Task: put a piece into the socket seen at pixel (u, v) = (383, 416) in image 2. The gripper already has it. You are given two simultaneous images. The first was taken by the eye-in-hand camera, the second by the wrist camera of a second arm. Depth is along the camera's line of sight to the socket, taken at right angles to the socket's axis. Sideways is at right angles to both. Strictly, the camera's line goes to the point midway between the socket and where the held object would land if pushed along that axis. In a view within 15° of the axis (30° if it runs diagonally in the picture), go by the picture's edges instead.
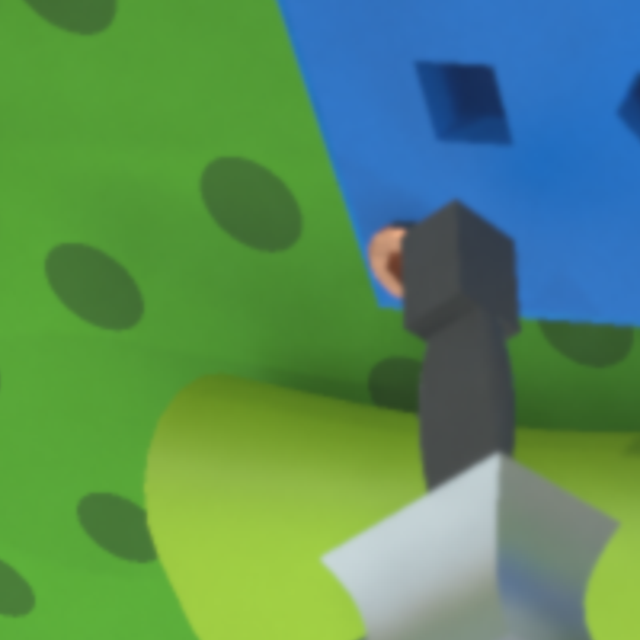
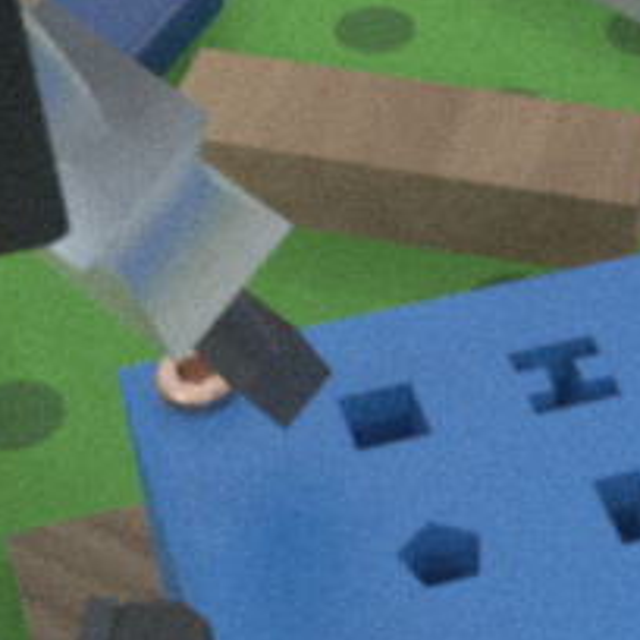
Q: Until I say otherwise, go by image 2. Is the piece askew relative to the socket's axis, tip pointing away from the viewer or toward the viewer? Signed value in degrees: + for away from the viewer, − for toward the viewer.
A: 24
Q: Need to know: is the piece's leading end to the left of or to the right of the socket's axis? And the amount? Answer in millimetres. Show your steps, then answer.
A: Tip at [283, 382], socket at [383, 416]
Gap along the axis ≈ 5.7 mm
Pushed straight in, it lands at [290, 437]
Its miss has a component of 95.0 px to the left
Scale that way ≈ 13.29 px/mm
Offset = 95.0 / 13.29 = 7.1 mm
So: 7.1 mm left
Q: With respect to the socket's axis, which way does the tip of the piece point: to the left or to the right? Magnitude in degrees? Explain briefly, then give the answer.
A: Tip at [283, 382]
30 mm back along its center line: [118, 200]
If it were straight, that would be at [241, 23]
The difference has a component of 133.3 px to the left
At about 17.1 px/mm, that's 133.3 / 17.1 = 7.8 mm
Its tail end leans asin(7.8 / 30) = 15° that way, so its tip points to the right
So: 15° right
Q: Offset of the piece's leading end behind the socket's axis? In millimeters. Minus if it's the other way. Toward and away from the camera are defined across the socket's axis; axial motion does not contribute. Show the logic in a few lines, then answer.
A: Image 2: tip at [283, 382], socket at [383, 416]
Image 1: tip at [458, 235], socket at [464, 103]
Let g be the gap along the axis, d the offset away from image 2's camera, and s the offset to the right in image 2
s ≈ -7.1 mm
In image 2 it looks 2.9 mm out along the axis: 0.71 g + 0.71 d + 0.02 s = 2.9
In image 1 it looks 5.6 mm across the axis (right is positive): -0.78 d - 0.62 s = 5.6
Solving: g = 5.8 mm, d = -1.5 mm
So: -1.5
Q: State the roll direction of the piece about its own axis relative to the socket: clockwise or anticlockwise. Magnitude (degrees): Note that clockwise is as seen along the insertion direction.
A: 29° anticlockwise
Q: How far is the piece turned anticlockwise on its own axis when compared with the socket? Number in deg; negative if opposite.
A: 29
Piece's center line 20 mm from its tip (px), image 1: [468, 457]
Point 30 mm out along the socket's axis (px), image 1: [258, 314]
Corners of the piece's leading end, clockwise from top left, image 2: [280, 332], [334, 373], [287, 432], [233, 390]
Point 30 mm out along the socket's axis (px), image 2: [362, 81]
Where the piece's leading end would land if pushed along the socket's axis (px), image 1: [489, 199]
